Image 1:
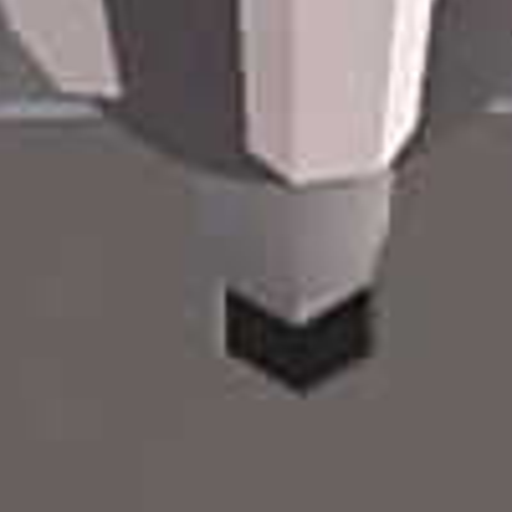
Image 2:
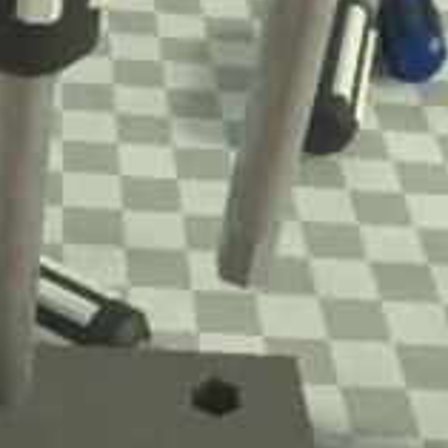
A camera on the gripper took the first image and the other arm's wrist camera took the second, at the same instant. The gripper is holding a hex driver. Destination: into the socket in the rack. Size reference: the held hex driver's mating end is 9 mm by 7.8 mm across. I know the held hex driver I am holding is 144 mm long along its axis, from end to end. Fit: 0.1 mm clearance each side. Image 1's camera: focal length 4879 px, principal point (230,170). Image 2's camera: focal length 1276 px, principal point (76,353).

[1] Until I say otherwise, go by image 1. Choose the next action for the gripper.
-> It's lined up and straight, so guide it straight in.
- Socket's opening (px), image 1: (297,309)
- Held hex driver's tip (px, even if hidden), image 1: (295,238)
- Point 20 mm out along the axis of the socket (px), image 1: (295,256)
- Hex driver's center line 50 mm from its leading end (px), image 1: (294,50)
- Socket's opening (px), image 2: (214,395)
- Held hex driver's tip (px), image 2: (241,273)
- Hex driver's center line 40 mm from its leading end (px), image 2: (292,41)
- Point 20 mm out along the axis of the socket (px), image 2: (234,305)
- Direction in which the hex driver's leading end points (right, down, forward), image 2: [-0.09, 0.74, 0.67]
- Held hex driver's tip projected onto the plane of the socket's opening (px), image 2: (214,395)
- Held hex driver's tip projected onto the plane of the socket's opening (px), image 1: (297,309)
